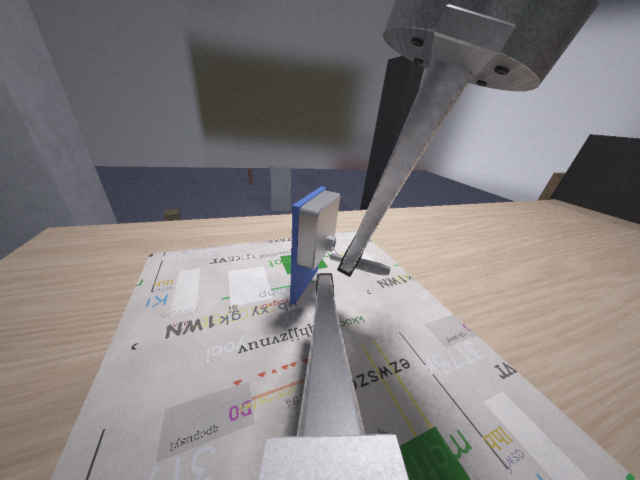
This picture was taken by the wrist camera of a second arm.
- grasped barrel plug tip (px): (330, 256)
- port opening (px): (334, 244)
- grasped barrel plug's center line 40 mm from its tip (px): (383, 269)
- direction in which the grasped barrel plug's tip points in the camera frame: [-0.93, -0.22, 0.31]
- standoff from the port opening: 2.4 mm
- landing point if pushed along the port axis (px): (327, 255)

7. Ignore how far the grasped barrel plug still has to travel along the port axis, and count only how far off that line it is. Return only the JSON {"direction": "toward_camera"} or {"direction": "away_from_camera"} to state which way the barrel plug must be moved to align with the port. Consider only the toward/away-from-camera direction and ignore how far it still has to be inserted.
{"direction": "away_from_camera"}

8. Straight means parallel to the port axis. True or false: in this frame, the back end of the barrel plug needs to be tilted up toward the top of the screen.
False
